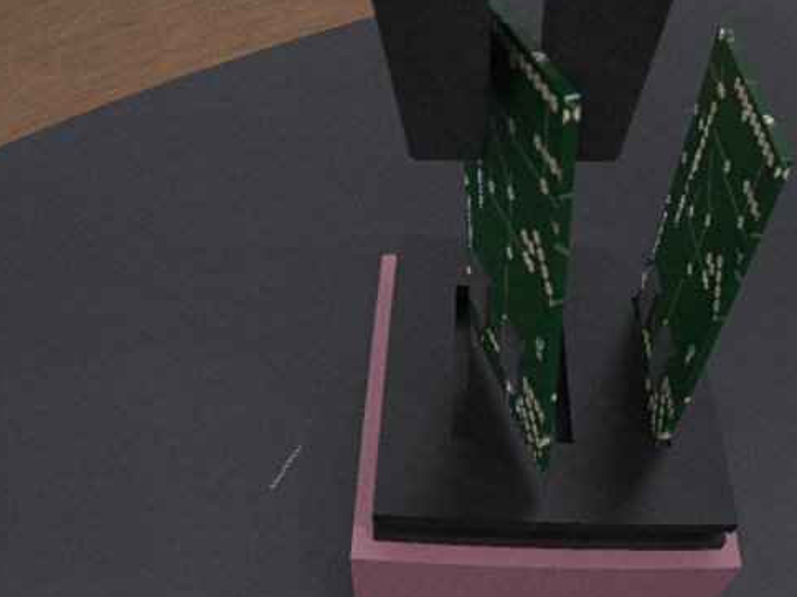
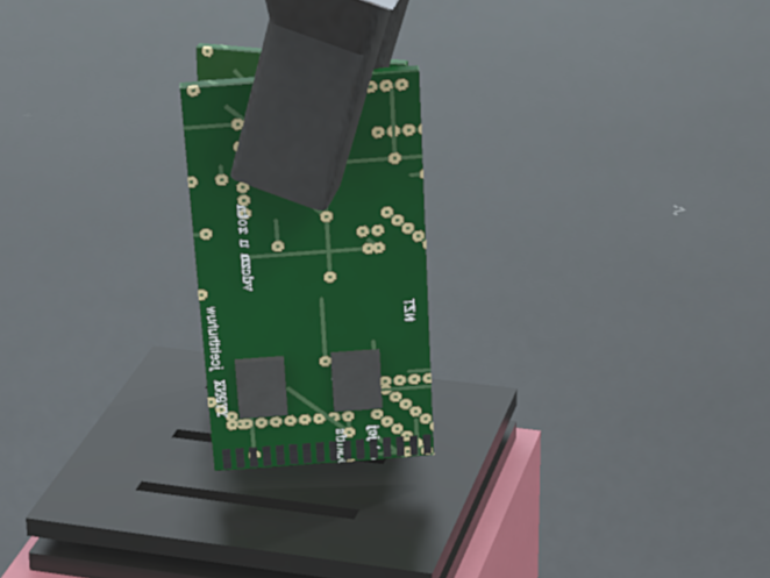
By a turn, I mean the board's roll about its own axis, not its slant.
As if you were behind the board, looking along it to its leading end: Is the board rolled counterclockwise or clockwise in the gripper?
Counterclockwise
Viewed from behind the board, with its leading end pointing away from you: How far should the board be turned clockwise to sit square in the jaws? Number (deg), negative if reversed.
19
